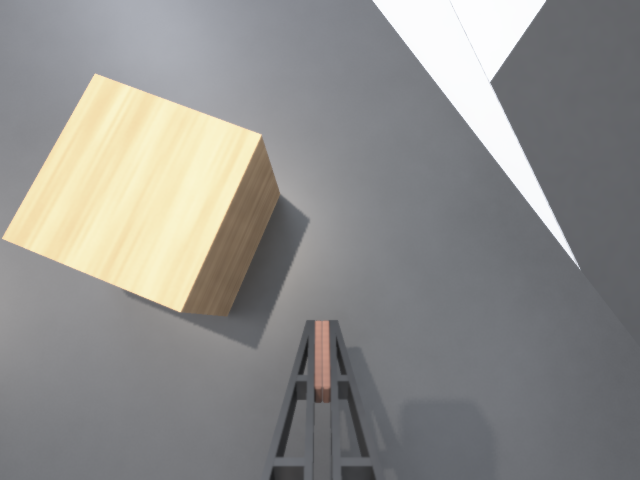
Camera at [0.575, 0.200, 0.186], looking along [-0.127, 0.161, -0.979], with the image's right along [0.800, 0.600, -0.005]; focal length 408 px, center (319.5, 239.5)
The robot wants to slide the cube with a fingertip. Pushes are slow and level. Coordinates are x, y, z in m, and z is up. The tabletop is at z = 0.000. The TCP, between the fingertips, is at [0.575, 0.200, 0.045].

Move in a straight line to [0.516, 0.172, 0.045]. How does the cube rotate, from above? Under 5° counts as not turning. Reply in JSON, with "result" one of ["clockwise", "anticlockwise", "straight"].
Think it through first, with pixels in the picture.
The push goes from [322, 328] to [135, 288].
In the picture, it goes mostly left.
The center of mass is at [170, 211]. Projected to the push's height, it's at [156, 201].
The push's line passes below the center of mass.
Pushing left, below the center of mass, turns it clockwise.
Answer: {"result": "clockwise"}

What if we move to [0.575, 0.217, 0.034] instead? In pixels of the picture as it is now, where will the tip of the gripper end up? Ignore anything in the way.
[350, 288]

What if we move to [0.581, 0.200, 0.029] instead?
[335, 337]

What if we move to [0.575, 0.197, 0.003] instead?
[318, 332]
